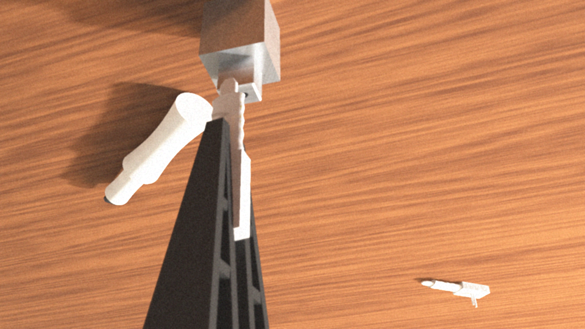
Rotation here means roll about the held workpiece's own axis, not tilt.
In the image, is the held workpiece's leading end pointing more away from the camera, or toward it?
Away
